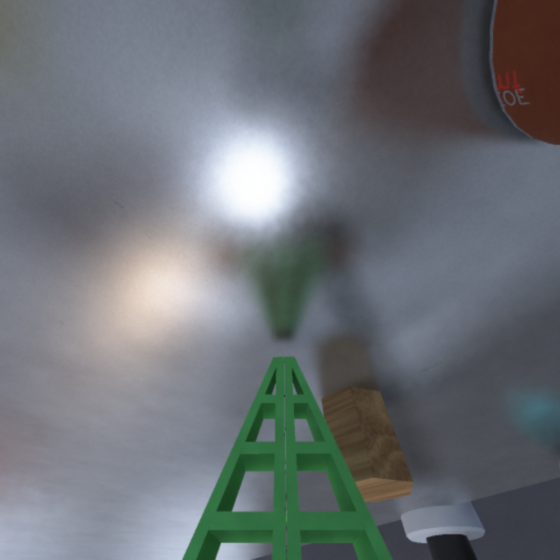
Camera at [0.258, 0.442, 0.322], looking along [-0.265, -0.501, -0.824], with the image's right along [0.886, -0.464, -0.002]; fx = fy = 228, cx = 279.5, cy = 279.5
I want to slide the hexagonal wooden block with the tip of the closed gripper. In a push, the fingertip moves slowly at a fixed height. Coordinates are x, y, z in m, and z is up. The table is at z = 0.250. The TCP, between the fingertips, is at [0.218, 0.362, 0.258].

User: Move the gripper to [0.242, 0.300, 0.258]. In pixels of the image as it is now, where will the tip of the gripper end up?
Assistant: [372, 411]

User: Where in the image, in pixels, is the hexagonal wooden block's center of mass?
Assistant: [360, 441]

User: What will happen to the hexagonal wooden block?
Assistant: It slides, and turns clockwise by about 45° (seen from above).

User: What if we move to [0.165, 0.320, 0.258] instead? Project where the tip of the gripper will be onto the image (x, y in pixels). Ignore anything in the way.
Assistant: [237, 425]

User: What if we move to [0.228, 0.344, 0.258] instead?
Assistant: [320, 377]

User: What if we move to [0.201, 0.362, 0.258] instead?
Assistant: [251, 373]

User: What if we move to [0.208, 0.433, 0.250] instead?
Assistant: [162, 236]
